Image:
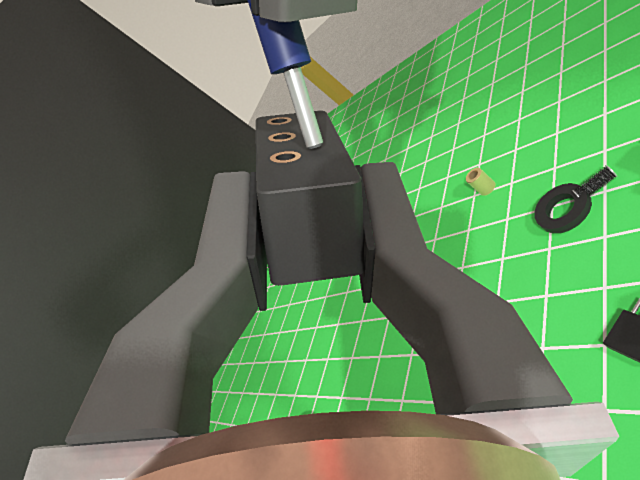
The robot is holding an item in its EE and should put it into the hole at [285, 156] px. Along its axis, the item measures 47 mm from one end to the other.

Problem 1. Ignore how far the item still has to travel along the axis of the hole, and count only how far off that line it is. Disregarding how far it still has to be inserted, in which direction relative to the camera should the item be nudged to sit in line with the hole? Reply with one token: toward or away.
toward

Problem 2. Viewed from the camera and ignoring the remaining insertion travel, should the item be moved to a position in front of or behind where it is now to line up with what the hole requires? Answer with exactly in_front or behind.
in_front

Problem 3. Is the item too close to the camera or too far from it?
Too far

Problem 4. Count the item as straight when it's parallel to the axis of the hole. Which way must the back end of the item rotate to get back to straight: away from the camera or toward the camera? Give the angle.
Toward the camera, 17°

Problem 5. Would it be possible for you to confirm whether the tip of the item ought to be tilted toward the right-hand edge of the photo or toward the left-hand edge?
It ought to be tilted toward the left-hand edge.

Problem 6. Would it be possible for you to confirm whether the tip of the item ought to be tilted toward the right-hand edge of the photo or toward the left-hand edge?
It ought to be tilted toward the left-hand edge.

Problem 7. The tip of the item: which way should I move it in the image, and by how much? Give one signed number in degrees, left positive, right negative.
12°

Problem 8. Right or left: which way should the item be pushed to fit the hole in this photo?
It should be pushed to the left.
